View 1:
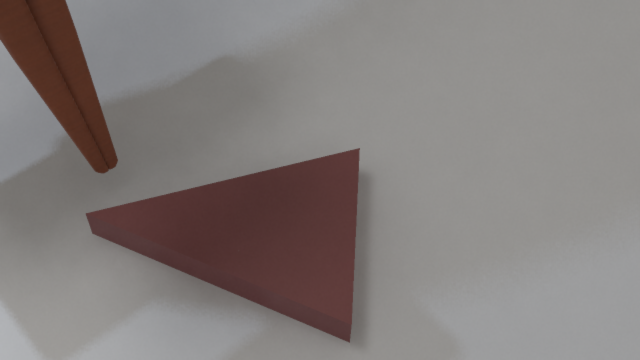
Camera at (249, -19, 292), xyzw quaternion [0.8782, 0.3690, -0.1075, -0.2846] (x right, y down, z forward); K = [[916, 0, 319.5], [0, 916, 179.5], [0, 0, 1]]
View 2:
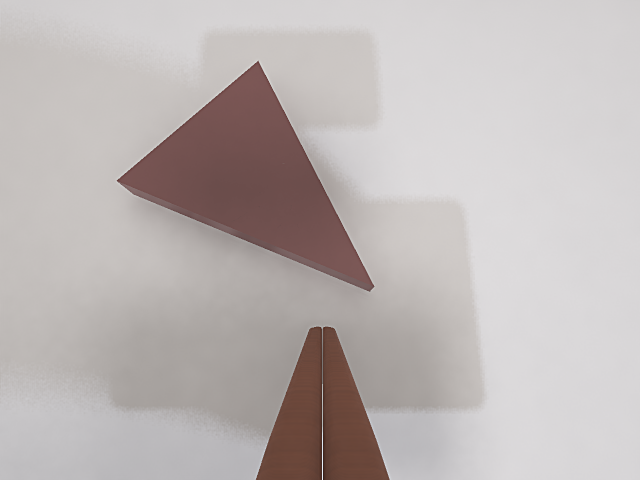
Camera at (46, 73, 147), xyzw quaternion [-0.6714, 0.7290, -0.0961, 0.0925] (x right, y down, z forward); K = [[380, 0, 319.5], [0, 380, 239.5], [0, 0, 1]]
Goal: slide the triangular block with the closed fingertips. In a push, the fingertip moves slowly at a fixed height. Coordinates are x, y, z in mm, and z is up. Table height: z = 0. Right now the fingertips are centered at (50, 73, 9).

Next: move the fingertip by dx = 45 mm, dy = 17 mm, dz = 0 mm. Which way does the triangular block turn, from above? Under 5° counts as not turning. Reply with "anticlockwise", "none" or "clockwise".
anticlockwise
